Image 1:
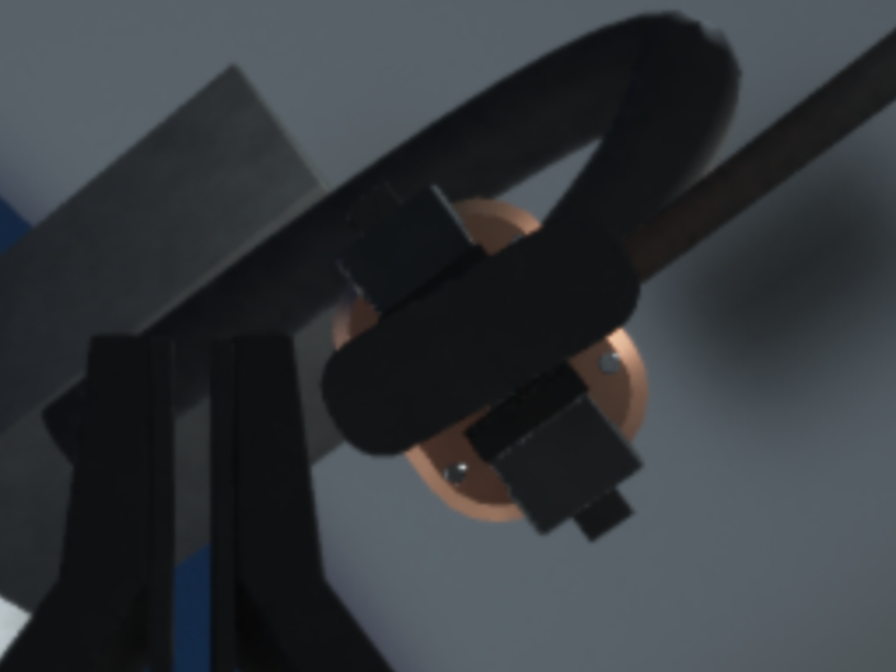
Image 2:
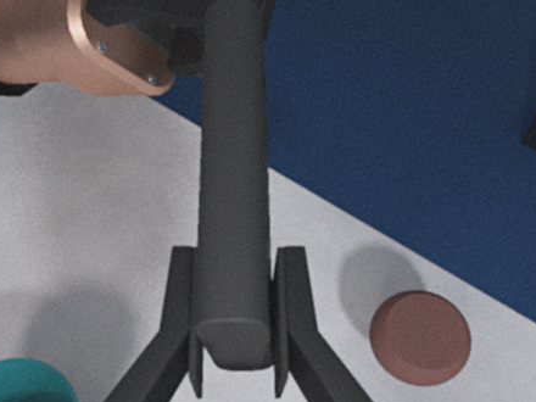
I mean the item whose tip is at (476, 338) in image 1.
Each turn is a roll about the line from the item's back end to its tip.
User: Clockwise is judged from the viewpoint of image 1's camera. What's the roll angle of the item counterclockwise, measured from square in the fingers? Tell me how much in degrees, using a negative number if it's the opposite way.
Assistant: -6
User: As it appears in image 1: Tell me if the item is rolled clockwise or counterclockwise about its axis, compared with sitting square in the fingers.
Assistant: Clockwise
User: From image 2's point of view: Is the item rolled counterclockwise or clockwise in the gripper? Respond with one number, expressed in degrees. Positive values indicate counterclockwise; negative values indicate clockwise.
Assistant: 6
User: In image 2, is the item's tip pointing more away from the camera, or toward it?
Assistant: Away
